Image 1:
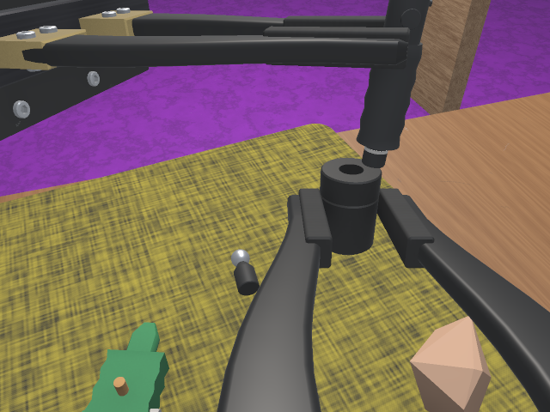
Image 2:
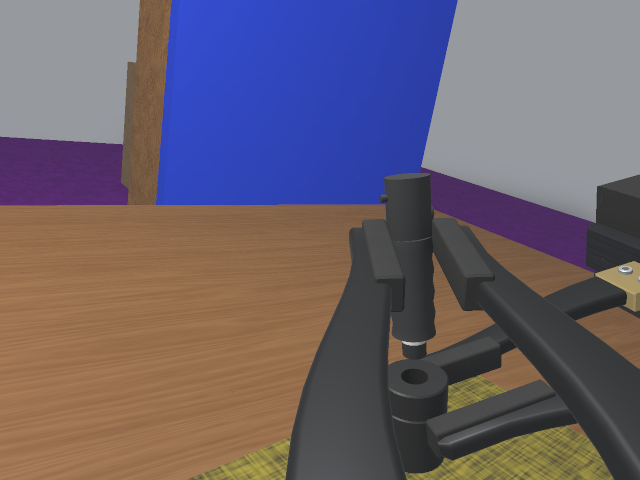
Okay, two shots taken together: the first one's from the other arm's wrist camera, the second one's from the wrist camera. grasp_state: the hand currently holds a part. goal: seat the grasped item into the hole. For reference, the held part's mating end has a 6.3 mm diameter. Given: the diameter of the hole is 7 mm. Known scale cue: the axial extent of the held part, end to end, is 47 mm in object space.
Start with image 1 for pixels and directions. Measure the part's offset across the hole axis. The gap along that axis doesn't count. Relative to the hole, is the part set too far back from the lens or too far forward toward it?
Too far forward toward the lens, 1.4 mm.
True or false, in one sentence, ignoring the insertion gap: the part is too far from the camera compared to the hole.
False, it is not too far from the camera.
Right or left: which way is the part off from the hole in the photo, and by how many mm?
Right, 5.7 mm
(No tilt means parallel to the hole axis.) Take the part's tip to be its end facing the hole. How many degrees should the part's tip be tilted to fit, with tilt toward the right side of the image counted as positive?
6°
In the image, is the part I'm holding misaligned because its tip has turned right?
No
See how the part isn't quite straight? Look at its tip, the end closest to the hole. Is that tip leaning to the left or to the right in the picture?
Left
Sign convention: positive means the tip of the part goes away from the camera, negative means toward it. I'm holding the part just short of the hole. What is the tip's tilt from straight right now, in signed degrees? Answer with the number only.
-2
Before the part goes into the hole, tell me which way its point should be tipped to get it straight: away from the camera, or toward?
Away
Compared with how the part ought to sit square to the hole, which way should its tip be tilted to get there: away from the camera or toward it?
Away from the camera
